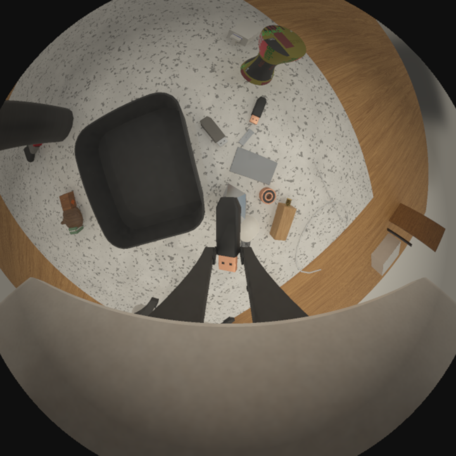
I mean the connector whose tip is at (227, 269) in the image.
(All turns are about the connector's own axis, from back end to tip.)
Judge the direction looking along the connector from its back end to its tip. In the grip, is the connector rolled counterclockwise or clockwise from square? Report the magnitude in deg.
19° clockwise

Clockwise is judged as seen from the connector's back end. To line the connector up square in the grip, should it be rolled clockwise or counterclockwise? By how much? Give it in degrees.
19° counterclockwise

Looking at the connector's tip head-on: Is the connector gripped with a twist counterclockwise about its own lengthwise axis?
Yes
